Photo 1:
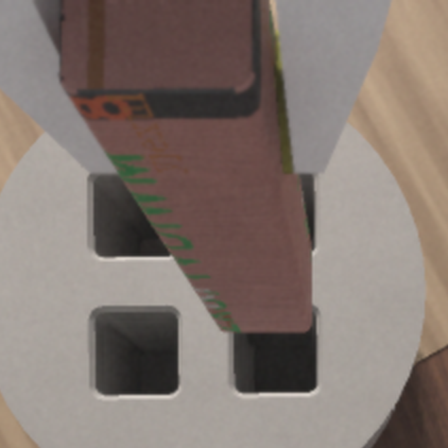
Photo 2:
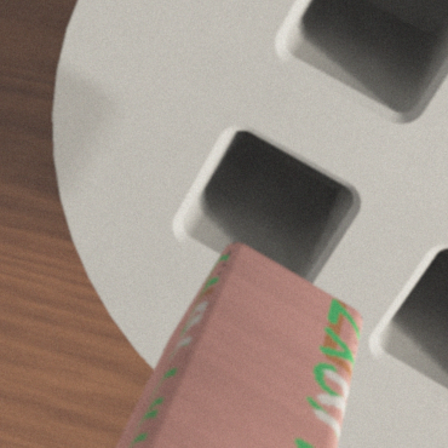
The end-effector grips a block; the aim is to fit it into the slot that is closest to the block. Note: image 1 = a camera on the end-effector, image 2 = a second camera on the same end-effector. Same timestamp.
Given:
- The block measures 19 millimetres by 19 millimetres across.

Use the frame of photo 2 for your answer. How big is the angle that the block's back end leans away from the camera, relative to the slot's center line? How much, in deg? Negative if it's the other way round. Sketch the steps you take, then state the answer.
Tip at (262, 331)
20 mm back along its center line: (233, 413)
If it were straight, that would be at (225, 412)
The difference has a component of 3.0 px toward the camera
At about 7.37 px/mm, that's 3.0 / 7.37 = 0.4 mm
Its back end leans asin(0.4 / 20) = 1° that way, so its tip points away from the camera
So: -1

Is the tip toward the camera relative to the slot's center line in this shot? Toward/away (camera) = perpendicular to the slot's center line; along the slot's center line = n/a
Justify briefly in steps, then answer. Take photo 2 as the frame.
Photo 2: tip at (262, 331), slot at (263, 215)
Photo 1: tip at (265, 286), slot at (275, 350)
Let g be the gap along the axis, d the offset away from photo 2's camera, and s the offset to the right in photo 2
s ≈ 6.8 mm
In photo 2 it looks 13.1 mm out along the axis: 0.43 g + 0.9 d - 0.04 s = 13.1
In photo 1 it looks 3.0 mm across the axis (right is positive): 0.96 d + 0.29 s = 3.0
Solving: g = 28.9 mm, d = 1.1 mm
So: no

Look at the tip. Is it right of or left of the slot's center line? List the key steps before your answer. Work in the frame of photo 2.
Tip at (262, 331), slot at (263, 215)
Gap along the axis ≈ 28.5 mm
Pushed straight in, it lands at (303, 242)
Its miss has a component of 47.3 px right
Scale that way ≈ 6.98 px/mm
Offset = 47.3 / 6.98 = 6.8 mm
So: right

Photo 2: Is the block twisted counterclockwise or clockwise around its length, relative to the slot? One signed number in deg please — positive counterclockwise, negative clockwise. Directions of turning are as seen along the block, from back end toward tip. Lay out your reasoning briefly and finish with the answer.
Across its tip, its midline runs from (197, 292) to (329, 371)
Matched to the slot, that would run from (196, 293) to (329, 370)
So it's rolled about 1° clockwise
So: -1
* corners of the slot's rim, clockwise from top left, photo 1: (232, 309), (316, 307), (317, 391), (233, 392)
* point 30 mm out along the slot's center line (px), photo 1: (262, 318)
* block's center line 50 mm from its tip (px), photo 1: (221, 168)
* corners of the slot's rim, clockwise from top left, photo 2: (234, 126), (358, 197), (291, 301), (175, 232)
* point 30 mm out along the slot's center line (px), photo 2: (214, 305)
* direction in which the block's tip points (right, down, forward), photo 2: [0.35, -0.31, 0.88]
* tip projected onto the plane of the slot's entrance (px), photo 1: (276, 321)

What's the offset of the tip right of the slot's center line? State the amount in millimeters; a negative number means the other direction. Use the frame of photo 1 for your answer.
0.5

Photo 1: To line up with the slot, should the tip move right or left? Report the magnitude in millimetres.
left, 0.5 mm
